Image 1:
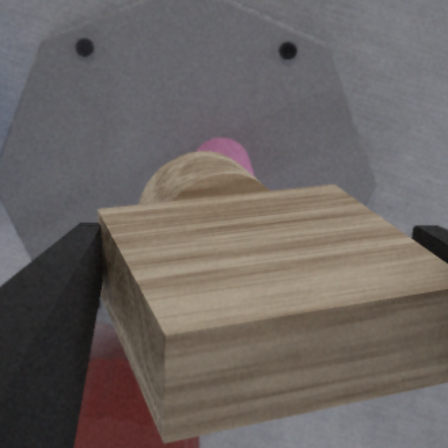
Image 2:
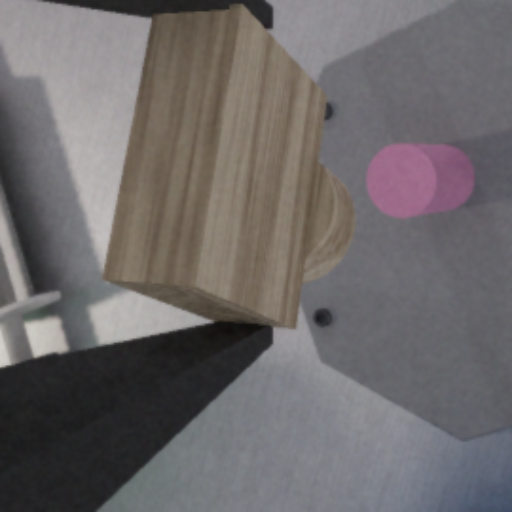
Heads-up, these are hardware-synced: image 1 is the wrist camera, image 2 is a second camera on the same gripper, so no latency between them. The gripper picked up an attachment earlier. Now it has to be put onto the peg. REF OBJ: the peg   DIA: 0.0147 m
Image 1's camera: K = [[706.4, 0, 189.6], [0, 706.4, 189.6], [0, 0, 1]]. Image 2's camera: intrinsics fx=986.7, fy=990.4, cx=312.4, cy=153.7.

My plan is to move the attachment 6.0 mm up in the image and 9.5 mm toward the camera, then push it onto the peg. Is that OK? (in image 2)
Not yet. Tilt the attachment's tail end 18° down in the image and 6° away from the camera, pivoting on its leading end. Then make that move, and push it straight on.
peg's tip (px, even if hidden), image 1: (226,202)
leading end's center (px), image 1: (196,209)
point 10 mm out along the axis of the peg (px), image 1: (229,218)
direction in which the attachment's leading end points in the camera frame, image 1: [-0.32, -0.36, 0.88]
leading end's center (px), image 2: (298,224)
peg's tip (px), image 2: (400,180)
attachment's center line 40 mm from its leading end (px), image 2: (193,152)
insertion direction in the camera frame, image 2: [0.42, 0.00, 0.91]
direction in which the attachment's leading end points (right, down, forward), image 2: [0.35, 0.31, 0.88]
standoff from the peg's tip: 28.5 mm
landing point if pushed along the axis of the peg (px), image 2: (360,215)
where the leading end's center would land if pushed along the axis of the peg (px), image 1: (194,163)
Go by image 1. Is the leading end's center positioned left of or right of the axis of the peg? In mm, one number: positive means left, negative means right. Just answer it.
5.9
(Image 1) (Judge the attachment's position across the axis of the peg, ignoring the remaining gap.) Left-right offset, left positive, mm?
5.9 mm
